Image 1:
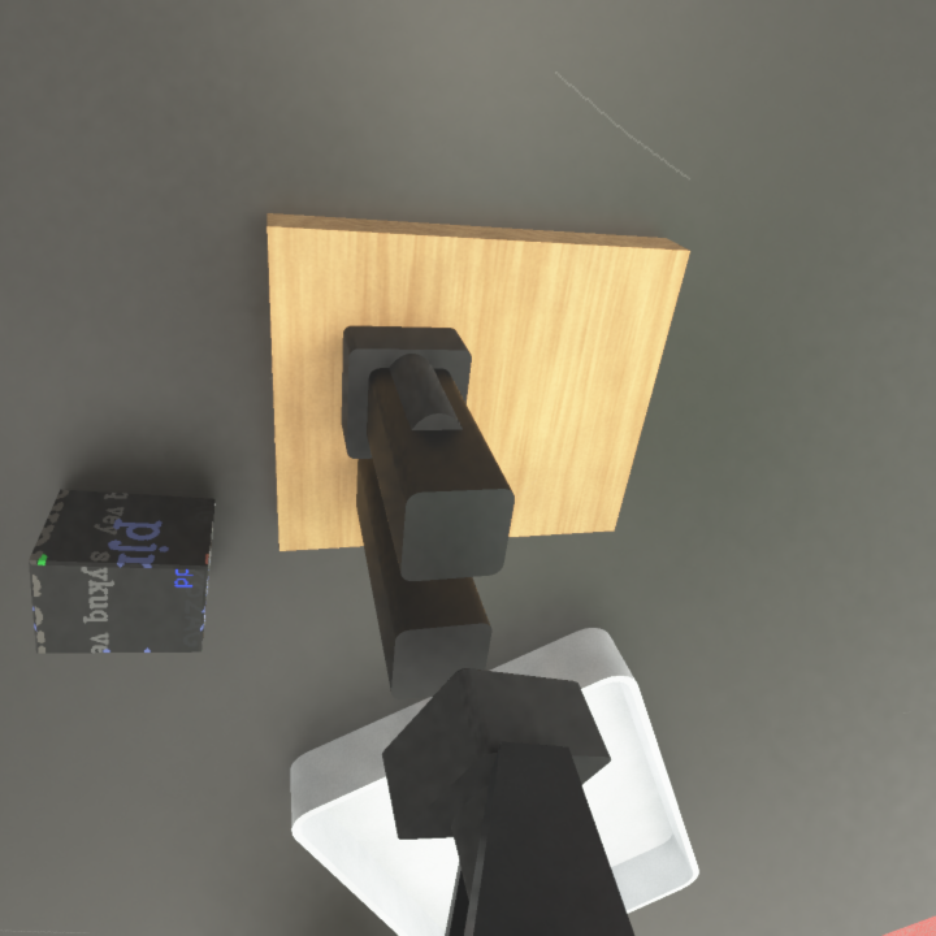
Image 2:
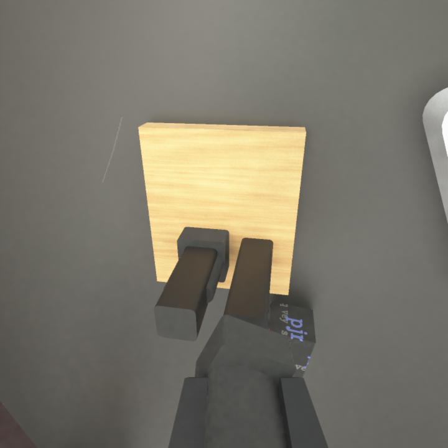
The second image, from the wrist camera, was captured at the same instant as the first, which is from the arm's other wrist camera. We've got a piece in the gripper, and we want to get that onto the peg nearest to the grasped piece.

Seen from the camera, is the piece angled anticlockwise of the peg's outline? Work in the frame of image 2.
No
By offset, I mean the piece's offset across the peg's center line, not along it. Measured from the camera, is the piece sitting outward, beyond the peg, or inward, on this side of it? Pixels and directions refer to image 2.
Inward
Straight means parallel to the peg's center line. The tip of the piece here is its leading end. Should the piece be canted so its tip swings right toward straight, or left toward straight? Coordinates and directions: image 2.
Right
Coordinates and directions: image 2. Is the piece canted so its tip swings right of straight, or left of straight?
Left
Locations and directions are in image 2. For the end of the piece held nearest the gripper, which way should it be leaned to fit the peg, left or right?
left
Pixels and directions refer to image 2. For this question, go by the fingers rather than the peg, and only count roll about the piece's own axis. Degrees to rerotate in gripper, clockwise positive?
-24°
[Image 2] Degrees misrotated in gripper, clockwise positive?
+24°
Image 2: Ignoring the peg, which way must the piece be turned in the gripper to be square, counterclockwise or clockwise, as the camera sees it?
It must be turned counterclockwise in the gripper.
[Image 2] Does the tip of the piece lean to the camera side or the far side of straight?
It leans to the far side, by 4°.
